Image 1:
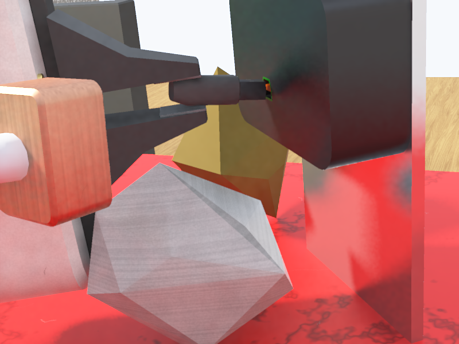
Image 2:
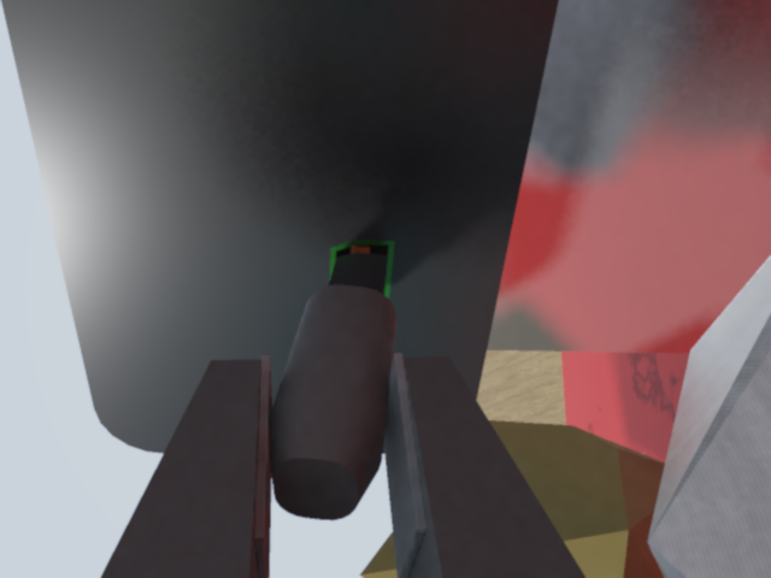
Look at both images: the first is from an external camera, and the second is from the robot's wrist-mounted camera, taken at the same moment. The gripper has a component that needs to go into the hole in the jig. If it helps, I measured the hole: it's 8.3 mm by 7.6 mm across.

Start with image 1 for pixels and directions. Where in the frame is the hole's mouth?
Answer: [266, 88]

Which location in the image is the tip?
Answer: [262, 89]

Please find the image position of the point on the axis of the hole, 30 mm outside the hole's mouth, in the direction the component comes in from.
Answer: [198, 100]

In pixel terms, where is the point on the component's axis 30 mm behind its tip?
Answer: [193, 90]

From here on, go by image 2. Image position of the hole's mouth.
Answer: [361, 268]

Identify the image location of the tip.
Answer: [361, 276]

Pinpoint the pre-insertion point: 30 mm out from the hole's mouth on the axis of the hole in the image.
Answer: [372, 412]

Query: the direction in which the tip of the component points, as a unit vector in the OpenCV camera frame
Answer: [0.08, -0.53, 0.85]

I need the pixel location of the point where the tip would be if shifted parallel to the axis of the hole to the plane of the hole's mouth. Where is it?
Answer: [360, 269]

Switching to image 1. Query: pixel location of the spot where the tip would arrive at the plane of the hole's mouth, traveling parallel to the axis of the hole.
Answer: [266, 88]

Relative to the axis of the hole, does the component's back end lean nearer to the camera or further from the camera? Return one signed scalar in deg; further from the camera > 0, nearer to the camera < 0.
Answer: -3

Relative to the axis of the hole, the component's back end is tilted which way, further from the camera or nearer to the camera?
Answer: nearer

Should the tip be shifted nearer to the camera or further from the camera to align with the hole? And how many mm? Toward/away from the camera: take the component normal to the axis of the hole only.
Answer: nearer, 0.1 mm

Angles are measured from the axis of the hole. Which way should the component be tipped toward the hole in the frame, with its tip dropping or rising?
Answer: rising

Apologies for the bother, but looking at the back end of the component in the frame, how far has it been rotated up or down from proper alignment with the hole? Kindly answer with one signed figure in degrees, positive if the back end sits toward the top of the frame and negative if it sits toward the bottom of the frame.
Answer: +8°
